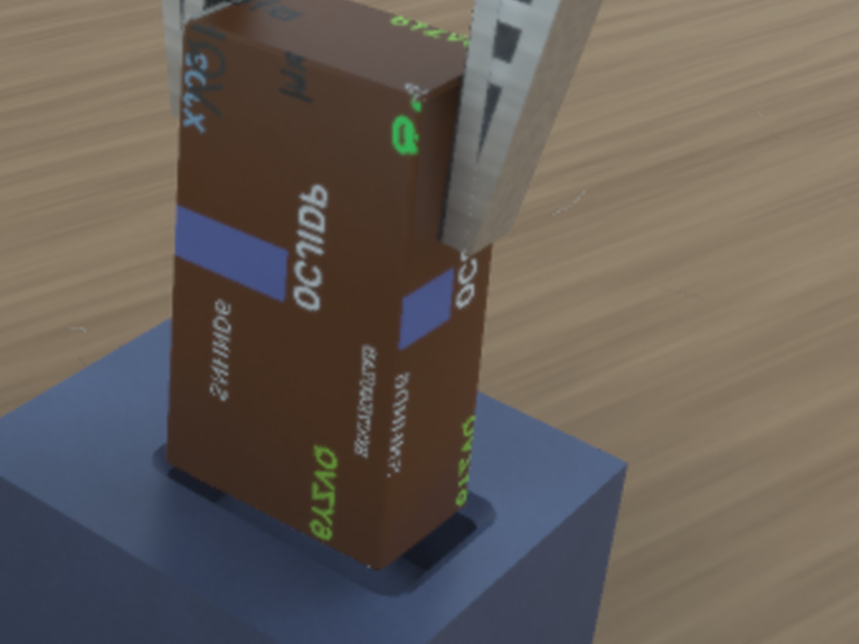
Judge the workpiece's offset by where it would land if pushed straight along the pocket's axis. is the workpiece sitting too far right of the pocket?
no
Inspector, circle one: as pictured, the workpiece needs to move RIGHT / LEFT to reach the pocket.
Right
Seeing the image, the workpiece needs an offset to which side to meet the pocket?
The right
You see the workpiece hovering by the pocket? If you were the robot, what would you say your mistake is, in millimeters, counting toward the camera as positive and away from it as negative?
+2 mm
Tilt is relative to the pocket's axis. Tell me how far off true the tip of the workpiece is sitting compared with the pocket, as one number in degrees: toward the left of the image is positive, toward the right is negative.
-3°
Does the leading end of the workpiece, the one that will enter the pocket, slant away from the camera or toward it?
toward
